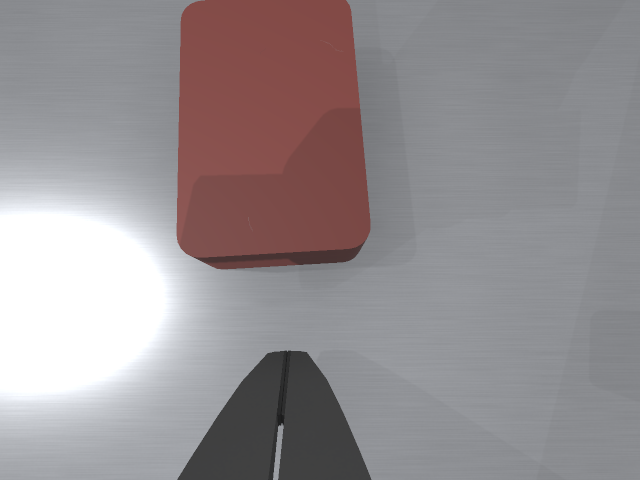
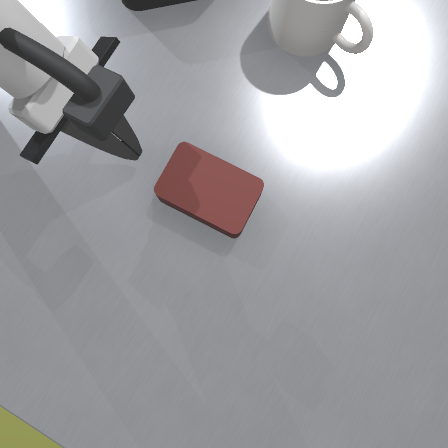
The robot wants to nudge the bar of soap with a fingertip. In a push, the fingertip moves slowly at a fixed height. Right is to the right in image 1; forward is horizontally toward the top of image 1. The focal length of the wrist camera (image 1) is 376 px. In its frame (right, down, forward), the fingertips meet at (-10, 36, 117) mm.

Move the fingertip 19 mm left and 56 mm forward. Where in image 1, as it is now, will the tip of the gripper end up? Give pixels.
(235, 183)

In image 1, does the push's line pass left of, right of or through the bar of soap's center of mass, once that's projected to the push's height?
Left of it

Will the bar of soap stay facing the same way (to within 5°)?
No.
